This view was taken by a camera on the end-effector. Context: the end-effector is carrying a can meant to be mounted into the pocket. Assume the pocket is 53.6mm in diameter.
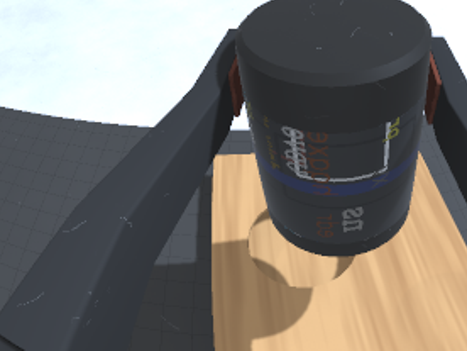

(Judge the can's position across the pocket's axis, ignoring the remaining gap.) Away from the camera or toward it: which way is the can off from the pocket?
toward
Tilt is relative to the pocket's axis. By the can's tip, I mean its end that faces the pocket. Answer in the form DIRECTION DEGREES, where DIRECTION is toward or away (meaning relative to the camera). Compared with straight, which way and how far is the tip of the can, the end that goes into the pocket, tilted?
toward 4
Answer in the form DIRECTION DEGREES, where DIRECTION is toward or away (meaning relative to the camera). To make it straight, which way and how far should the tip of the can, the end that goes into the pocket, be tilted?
away 4
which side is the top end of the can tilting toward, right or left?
left
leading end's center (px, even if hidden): [338, 201]
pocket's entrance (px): [302, 240]
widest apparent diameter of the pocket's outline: 109 px
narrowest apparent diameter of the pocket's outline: 89 px
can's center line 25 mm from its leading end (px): [337, 158]
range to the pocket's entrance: 20.6 cm
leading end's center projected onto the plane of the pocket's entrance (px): [334, 257]
